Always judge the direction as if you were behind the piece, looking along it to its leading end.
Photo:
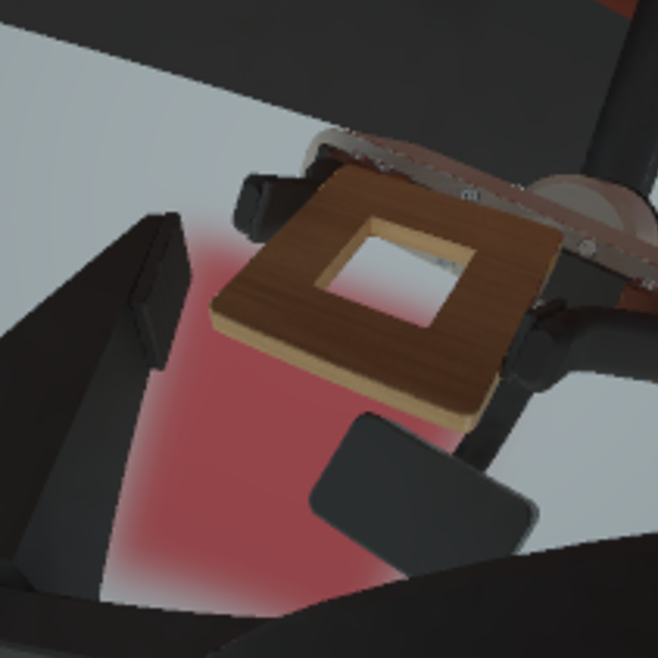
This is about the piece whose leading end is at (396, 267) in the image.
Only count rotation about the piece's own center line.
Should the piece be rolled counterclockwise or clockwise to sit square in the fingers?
Counterclockwise
